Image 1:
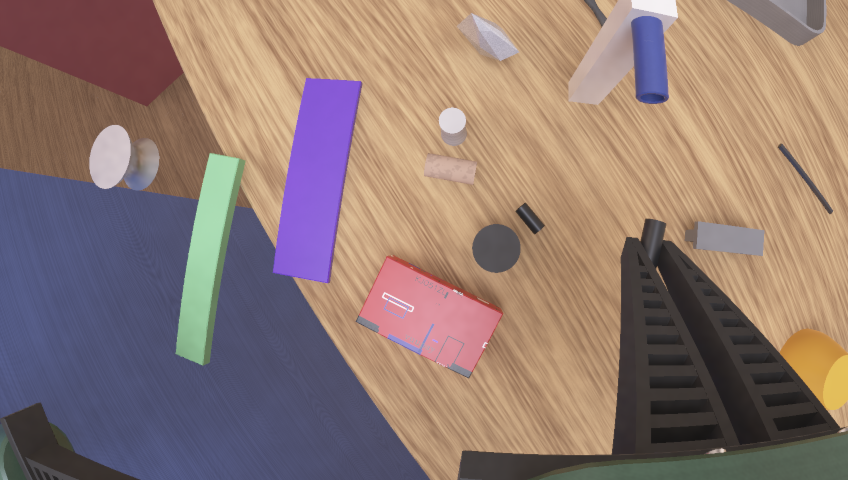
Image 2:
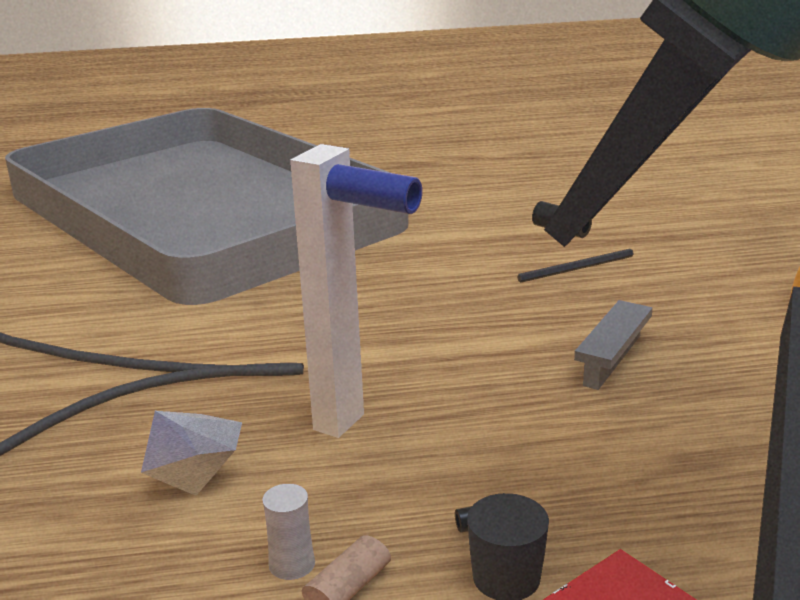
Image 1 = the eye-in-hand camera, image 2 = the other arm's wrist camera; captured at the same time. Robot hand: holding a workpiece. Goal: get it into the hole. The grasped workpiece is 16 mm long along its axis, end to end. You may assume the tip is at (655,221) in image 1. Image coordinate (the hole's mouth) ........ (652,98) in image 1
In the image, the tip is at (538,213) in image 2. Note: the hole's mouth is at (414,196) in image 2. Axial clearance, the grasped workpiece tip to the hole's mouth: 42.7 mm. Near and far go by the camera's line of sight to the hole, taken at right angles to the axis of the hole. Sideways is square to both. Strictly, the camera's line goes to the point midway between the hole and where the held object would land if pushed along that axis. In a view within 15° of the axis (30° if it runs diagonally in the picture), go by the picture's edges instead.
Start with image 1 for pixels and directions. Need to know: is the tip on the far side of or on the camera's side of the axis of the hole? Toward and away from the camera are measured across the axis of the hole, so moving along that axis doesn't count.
Camera's side
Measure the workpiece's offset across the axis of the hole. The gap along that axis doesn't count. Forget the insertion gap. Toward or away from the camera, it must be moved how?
Away from the camera
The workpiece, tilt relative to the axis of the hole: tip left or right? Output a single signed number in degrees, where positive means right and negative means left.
+9
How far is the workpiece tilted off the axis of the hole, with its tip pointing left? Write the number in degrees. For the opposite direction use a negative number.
-9
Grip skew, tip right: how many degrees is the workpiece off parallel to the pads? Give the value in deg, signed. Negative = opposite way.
+10
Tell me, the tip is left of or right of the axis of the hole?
Right
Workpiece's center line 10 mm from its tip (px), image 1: (649,251)
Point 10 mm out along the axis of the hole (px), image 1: (653,126)
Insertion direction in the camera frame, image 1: [0.08, -1.00, 0.00]
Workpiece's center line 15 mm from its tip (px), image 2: (582,224)
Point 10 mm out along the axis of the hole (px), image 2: (441,201)
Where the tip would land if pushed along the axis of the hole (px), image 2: (415,191)
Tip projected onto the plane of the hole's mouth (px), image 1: (656,97)
